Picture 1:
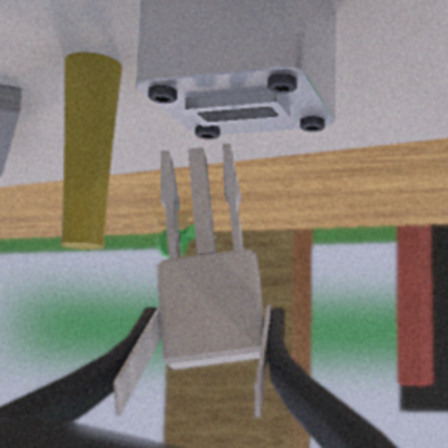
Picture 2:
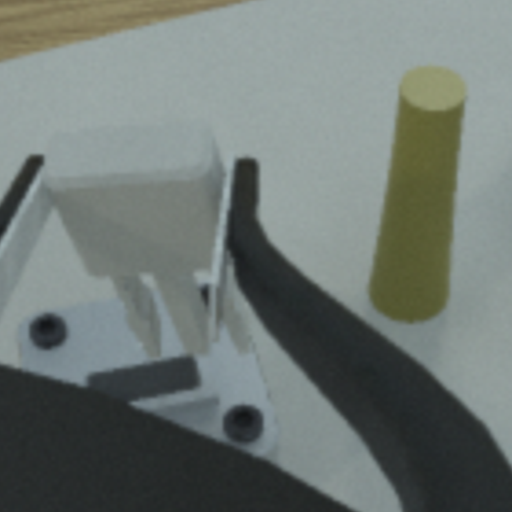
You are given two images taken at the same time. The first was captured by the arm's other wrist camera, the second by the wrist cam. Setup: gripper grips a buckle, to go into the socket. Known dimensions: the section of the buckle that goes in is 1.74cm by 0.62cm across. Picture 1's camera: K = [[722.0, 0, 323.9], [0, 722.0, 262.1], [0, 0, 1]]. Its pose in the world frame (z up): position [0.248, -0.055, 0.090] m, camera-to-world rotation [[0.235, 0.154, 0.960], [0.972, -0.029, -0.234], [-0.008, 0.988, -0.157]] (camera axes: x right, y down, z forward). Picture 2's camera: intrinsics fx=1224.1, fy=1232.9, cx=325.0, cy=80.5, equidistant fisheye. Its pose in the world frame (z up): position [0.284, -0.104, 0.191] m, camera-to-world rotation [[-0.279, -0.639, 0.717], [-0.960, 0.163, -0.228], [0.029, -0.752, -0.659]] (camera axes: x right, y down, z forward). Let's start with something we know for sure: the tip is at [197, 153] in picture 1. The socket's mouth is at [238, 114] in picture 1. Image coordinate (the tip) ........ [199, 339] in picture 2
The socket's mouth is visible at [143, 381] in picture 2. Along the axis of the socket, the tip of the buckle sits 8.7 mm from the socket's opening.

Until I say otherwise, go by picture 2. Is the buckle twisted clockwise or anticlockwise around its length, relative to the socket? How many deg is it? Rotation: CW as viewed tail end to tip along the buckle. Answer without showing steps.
Clockwise, 15°

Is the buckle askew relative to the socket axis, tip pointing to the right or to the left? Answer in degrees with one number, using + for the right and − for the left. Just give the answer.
9

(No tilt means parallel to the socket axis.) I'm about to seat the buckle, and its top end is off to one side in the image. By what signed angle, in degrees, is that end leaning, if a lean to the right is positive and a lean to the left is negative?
-9°

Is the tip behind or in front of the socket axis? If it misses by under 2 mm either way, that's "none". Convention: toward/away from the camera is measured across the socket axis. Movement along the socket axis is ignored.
none

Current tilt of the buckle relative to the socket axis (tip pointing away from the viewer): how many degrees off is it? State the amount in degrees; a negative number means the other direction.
7

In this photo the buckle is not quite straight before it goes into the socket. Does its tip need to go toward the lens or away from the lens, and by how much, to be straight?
Toward the lens, 7°

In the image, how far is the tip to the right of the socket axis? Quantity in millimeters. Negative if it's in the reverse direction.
9.4

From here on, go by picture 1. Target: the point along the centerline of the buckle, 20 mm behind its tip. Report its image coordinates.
[205, 235]

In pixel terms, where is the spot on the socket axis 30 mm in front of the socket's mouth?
[234, 243]

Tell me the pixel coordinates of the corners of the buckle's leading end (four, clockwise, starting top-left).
[160, 151], [230, 143], [233, 155], [165, 162]

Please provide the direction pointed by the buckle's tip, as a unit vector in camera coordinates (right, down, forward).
[-0.13, -0.95, 0.29]

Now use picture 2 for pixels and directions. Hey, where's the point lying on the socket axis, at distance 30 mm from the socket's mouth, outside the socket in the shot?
[126, 257]

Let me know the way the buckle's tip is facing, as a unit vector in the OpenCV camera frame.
[0.11, 0.65, 0.76]

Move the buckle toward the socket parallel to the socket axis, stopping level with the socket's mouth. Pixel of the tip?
[202, 371]

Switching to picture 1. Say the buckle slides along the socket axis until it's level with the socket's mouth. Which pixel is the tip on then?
[198, 117]

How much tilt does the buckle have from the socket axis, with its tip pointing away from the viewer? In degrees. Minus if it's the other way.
9

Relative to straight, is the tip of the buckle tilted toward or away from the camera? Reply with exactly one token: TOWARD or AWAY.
AWAY

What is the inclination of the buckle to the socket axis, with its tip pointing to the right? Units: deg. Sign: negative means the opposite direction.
-7

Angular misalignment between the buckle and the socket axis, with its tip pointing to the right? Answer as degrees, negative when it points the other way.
-7
